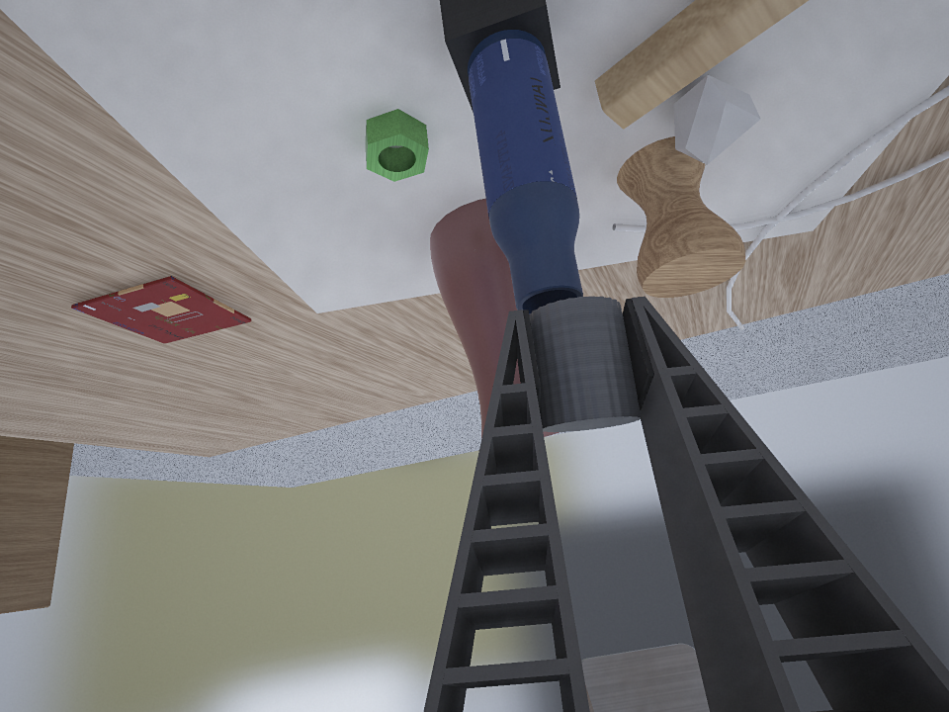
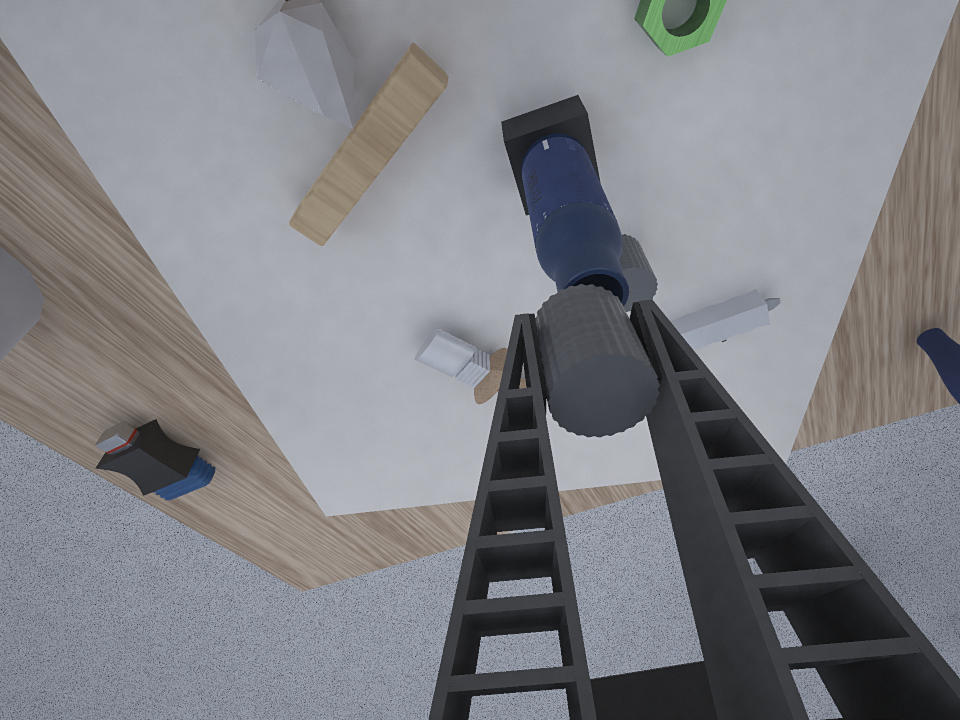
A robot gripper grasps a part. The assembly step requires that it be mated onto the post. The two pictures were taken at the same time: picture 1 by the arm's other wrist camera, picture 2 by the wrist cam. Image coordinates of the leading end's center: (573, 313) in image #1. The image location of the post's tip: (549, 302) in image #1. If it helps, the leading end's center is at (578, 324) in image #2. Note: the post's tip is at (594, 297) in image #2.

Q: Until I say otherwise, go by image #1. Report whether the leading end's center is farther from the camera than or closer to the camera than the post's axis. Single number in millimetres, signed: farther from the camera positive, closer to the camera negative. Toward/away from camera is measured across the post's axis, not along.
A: -3.2
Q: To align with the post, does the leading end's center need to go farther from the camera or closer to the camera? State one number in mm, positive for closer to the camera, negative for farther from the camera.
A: -3.2
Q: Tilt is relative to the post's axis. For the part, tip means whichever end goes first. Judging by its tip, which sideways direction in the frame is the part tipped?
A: Right
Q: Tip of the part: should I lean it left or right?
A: Left.
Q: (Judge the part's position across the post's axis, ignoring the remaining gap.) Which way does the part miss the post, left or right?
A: right
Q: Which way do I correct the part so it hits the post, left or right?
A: left
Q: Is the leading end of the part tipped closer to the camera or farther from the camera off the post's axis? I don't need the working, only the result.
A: closer
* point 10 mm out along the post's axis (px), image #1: (555, 335)
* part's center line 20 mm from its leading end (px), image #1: (584, 386)
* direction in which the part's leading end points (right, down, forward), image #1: [-0.09, -0.96, 0.26]
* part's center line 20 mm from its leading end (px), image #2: (594, 370)
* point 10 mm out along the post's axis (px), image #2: (601, 320)
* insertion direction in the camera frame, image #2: [-0.02, -0.67, 0.74]
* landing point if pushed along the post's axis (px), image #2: (575, 311)
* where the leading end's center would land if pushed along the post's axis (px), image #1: (569, 293)
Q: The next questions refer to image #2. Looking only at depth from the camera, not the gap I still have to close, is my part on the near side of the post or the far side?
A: It's on the far side.
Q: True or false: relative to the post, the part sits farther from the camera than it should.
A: True
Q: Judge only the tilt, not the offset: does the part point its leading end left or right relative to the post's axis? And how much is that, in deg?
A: 3° left
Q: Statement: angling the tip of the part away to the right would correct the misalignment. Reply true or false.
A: true
